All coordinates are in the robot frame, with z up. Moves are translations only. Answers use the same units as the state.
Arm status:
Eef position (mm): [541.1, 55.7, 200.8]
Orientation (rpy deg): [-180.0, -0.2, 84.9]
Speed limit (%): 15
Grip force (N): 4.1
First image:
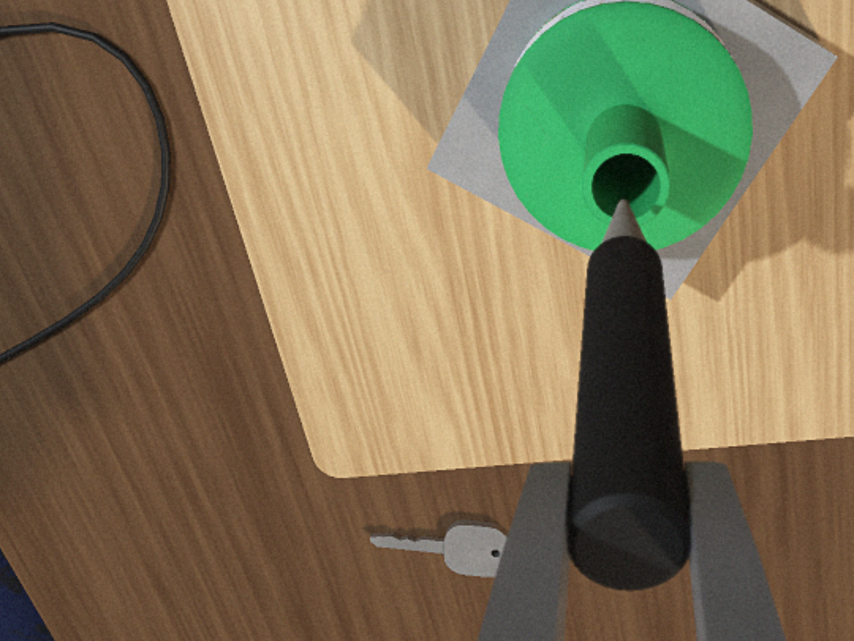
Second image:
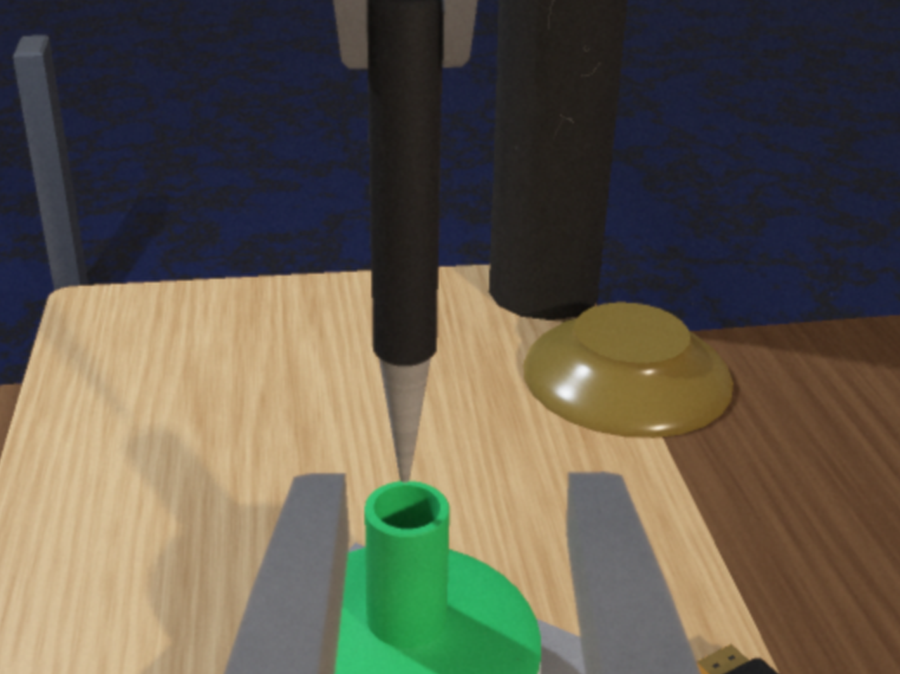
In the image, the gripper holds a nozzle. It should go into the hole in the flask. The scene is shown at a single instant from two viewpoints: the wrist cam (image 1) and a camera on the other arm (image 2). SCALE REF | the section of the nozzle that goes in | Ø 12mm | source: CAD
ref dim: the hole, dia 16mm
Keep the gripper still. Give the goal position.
[541.1, 55.7, 200.8]
